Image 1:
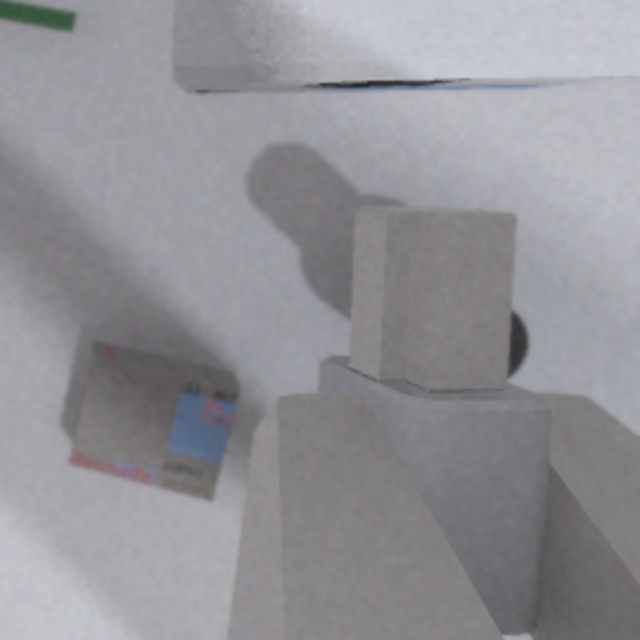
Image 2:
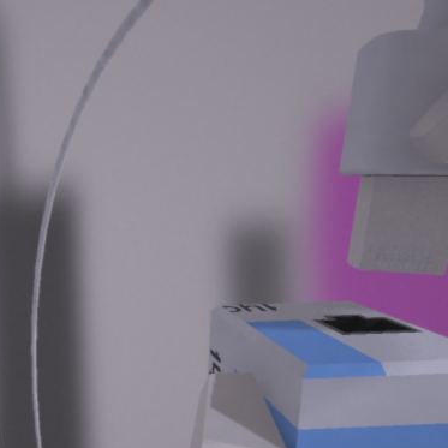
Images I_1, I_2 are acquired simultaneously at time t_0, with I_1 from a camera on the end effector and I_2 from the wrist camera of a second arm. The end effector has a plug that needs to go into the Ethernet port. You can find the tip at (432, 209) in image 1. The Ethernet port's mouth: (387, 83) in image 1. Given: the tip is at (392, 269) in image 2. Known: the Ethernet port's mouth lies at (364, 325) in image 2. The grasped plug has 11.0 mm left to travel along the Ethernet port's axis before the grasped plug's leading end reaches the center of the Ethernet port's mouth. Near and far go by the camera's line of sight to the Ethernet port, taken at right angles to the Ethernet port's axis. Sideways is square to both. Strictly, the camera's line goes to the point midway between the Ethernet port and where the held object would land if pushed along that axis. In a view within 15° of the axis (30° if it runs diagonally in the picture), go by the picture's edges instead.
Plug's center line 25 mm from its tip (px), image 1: (419, 483)
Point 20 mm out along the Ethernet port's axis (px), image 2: (379, 212)
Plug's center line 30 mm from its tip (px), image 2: (429, 71)
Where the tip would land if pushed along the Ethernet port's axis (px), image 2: (383, 332)
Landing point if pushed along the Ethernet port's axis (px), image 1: (442, 82)
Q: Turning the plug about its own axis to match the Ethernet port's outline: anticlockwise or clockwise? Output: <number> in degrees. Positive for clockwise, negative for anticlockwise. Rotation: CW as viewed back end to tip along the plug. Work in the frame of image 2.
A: -19
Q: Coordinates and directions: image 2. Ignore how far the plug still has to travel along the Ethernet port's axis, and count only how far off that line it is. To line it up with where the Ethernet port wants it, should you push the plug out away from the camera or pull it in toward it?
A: Push out
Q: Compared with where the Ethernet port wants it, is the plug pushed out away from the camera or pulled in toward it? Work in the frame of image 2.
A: Pulled in
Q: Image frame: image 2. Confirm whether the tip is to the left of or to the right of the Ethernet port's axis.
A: Right
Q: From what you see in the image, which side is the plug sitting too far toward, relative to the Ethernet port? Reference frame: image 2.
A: The right
